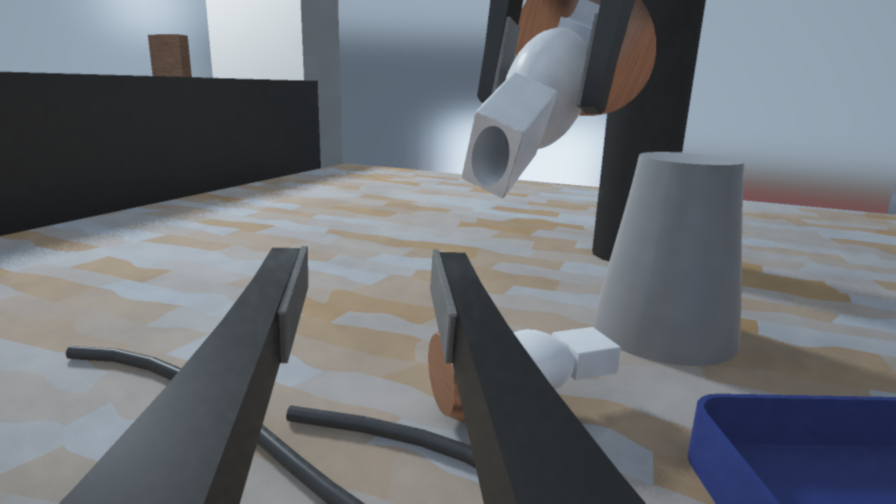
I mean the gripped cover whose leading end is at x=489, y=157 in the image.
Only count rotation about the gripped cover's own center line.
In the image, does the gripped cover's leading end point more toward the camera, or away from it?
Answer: toward

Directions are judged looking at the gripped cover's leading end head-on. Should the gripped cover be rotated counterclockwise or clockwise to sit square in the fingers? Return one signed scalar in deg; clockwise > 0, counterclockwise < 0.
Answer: -23
